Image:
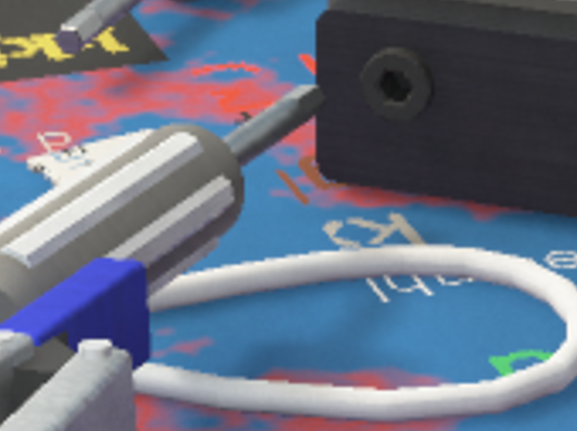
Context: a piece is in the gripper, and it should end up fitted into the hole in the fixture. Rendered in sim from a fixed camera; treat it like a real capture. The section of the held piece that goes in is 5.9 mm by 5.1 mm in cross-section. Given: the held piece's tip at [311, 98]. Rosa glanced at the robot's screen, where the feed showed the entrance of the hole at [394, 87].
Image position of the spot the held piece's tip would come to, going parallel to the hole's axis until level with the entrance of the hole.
[331, 79]
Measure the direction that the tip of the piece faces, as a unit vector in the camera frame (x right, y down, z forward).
[0.43, -0.40, 0.81]
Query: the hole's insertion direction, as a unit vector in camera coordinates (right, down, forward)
[0.42, -0.48, 0.77]
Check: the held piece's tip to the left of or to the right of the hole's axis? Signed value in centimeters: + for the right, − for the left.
-1.2
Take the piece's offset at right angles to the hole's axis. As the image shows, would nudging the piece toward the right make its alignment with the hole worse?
No
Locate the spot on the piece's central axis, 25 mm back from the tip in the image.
[254, 137]
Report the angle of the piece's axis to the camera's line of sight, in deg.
28
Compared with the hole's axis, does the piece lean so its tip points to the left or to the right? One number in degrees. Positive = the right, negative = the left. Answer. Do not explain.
1
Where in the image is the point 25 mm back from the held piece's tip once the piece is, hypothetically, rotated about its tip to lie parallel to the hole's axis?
[254, 149]
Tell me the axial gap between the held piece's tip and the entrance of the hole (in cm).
0.9
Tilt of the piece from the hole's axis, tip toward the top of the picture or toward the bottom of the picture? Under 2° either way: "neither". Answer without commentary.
Down
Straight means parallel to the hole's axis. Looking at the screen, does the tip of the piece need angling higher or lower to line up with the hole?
Higher
